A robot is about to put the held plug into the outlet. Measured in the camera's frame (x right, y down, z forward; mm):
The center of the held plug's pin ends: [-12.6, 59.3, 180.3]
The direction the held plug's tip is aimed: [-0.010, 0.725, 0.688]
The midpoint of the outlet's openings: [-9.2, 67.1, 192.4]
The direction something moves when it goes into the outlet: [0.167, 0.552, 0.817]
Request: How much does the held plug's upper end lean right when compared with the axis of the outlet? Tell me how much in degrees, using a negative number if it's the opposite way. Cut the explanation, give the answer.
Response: 10.0
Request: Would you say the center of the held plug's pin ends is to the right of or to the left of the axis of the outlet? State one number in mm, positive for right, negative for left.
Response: -1
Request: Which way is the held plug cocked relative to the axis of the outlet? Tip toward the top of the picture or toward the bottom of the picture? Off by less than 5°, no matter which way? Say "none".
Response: Down
